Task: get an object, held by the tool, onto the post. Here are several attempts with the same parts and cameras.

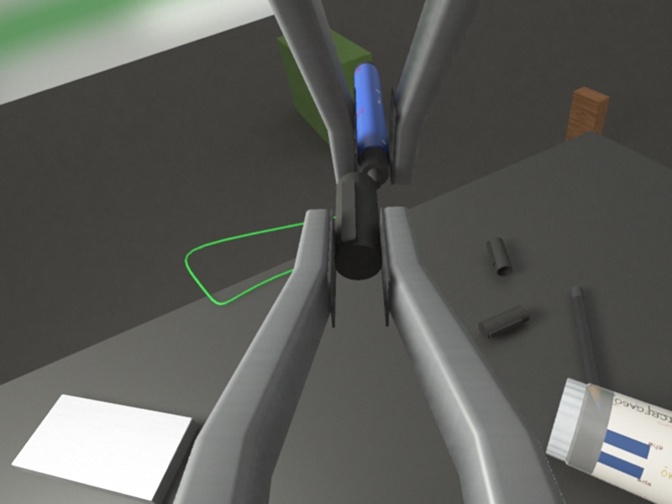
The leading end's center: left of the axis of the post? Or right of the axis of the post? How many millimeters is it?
left, 7.9 mm
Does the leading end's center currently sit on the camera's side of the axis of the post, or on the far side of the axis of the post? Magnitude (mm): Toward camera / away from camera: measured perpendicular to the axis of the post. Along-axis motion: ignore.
0.0 mm
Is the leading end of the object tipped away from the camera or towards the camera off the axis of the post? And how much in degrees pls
0°
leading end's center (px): x=356, y=188
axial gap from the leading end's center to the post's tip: 1.2 mm

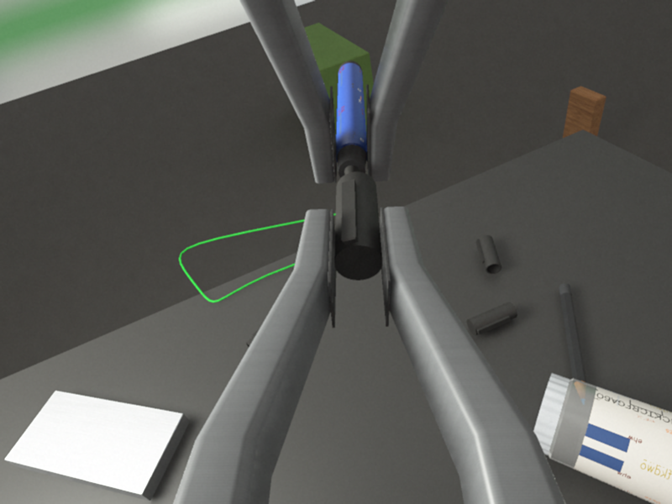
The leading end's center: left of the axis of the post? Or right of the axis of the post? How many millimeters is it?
right, 1.6 mm
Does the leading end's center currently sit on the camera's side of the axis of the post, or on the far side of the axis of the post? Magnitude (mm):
camera's side, 0.6 mm
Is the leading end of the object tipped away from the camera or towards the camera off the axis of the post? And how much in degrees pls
0°
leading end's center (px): x=356, y=188
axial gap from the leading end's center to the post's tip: 5.7 mm

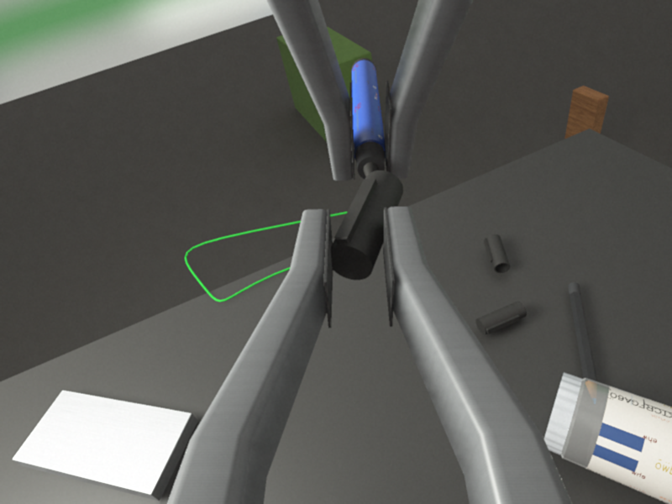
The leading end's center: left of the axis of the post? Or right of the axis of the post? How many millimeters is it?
right, 4.4 mm
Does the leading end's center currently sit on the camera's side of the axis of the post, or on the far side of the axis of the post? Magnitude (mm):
camera's side, 0.1 mm
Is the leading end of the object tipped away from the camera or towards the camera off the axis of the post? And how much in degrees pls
towards, 1°
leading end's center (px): x=383, y=187
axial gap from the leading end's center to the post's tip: 6.6 mm
